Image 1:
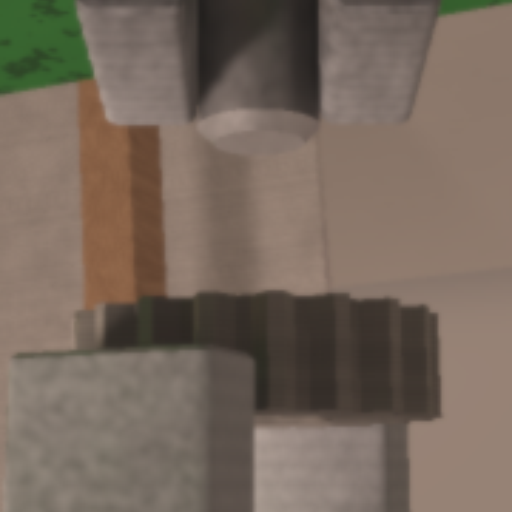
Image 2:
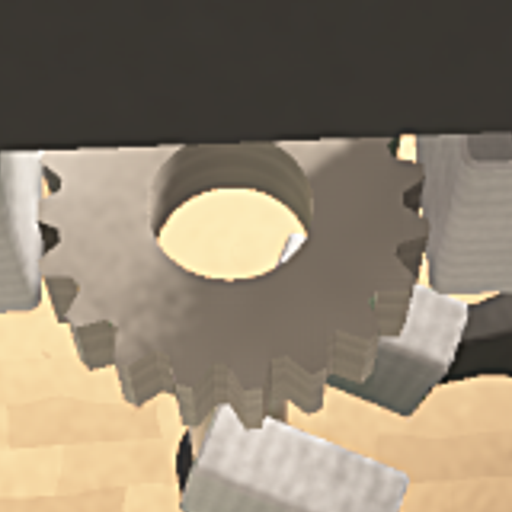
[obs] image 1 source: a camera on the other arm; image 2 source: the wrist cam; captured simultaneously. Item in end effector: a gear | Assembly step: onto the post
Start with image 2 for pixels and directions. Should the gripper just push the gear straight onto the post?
Yes. It's lined up and straight, so guide it straight on.
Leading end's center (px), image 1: (255, 319)
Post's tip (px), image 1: (259, 143)
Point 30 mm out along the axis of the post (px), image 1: (261, 435)
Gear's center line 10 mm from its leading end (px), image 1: (255, 419)
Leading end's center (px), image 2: (232, 255)
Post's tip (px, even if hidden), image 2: (234, 336)
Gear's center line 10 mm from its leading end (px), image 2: (230, 205)
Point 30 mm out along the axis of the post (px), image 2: (227, 201)
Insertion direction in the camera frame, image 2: [0.01, 0.36, 0.93]
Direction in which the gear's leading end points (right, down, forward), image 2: [0.01, 0.36, 0.93]
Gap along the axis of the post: 18.4 mm
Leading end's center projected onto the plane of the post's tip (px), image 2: (235, 332)
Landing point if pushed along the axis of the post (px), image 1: (254, 143)
